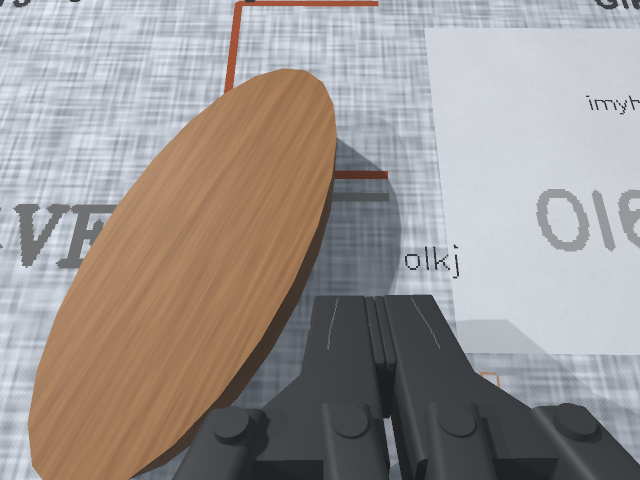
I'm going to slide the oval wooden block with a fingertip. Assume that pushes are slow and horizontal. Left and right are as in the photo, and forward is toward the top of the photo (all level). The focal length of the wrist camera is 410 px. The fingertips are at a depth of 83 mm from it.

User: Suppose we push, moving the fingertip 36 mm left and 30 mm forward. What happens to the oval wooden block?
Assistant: It slides, and turns counterclockwise by about 25° (seen from above).

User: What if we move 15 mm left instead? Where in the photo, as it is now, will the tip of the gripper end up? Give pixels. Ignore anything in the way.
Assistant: (298, 323)

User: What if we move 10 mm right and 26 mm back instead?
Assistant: (434, 468)
